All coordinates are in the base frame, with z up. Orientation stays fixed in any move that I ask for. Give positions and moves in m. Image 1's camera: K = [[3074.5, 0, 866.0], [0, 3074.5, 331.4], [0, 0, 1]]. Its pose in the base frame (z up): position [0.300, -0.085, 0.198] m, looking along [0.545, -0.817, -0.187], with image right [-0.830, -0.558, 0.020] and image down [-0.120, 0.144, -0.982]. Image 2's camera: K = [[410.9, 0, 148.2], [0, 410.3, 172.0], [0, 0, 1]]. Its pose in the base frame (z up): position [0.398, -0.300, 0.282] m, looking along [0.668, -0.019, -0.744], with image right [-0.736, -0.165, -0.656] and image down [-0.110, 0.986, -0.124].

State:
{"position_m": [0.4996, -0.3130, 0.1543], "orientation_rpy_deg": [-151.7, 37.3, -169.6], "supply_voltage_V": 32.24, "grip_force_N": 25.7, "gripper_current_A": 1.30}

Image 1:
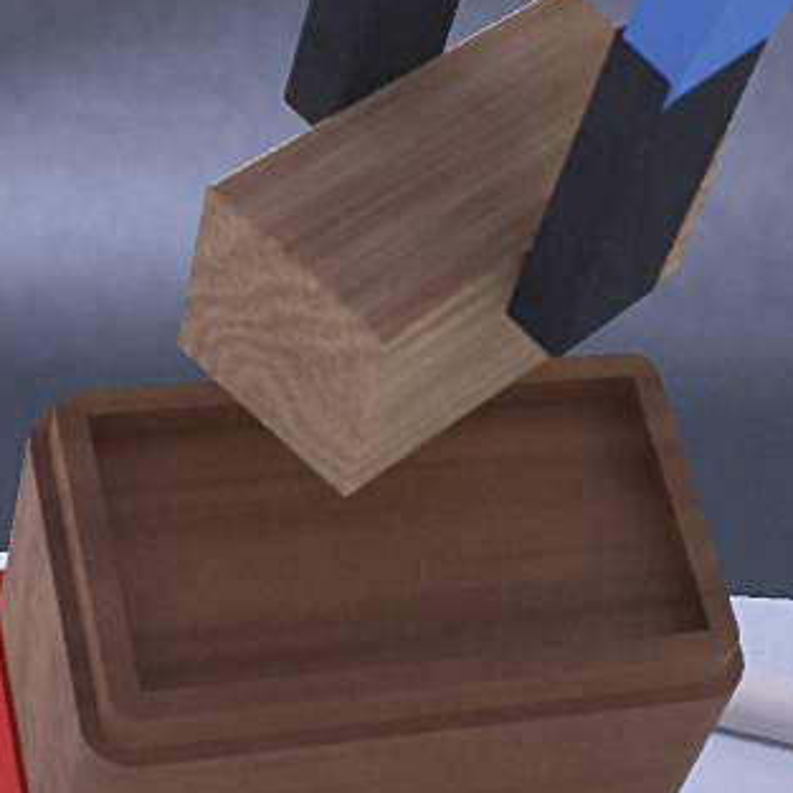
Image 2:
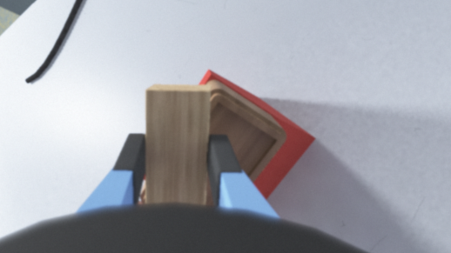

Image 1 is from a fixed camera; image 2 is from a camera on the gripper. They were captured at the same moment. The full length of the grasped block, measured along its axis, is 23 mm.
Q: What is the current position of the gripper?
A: [0.4996, -0.3130, 0.1543]
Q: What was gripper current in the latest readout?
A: 1.30 A
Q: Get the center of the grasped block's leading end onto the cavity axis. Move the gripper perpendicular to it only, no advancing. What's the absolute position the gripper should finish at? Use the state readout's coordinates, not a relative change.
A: [0.4903, -0.2998, 0.1401]
